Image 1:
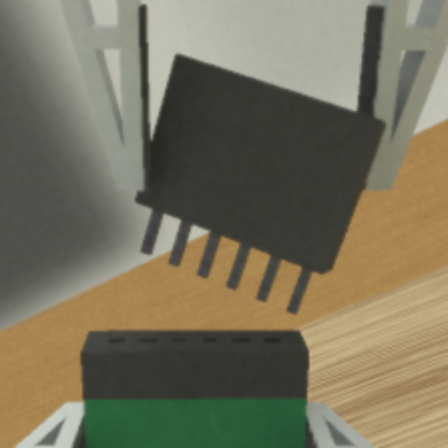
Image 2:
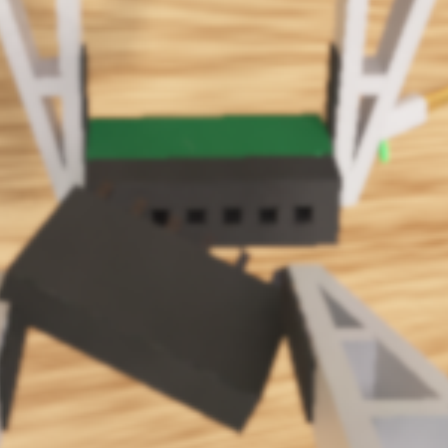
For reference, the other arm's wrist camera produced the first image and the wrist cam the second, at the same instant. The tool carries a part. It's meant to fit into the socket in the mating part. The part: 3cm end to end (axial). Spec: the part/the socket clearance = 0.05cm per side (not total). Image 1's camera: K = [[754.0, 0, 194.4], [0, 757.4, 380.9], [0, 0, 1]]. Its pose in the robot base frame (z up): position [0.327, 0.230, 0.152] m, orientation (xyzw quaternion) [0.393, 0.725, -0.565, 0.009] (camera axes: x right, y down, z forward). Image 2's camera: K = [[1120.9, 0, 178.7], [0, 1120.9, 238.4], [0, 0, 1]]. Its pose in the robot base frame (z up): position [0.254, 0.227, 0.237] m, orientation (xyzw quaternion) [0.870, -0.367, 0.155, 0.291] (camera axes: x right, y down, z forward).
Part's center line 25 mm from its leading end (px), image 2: (136, 331)
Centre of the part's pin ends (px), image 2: (193, 230)
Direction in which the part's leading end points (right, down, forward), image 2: [0.27, -0.47, 0.84]
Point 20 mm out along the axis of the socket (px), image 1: (194, 216)
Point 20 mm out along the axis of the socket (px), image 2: (223, 291)
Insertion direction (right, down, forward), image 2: [-0.03, -0.49, 0.87]
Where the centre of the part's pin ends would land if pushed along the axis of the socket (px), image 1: (216, 346)
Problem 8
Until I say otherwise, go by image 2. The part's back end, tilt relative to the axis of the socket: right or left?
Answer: Left
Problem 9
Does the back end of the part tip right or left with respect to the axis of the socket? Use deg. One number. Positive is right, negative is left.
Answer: -17
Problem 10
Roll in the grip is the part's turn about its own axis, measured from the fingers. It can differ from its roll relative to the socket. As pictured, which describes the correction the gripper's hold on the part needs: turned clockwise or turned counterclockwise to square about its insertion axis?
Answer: It needs to be turned counterclockwise.
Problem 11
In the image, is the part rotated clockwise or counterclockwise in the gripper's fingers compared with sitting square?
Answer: clockwise
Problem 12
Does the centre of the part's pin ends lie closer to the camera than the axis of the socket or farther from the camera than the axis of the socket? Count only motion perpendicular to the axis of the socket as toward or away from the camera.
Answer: Closer
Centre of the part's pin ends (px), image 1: (216, 282)
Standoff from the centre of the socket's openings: 10.5 mm
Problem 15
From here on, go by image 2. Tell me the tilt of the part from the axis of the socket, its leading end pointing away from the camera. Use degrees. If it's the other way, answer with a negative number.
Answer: 2
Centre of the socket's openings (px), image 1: (194, 339)
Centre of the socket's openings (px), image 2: (213, 217)
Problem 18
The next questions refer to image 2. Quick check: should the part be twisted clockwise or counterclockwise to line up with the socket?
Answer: counterclockwise
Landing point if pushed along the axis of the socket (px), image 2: (190, 193)
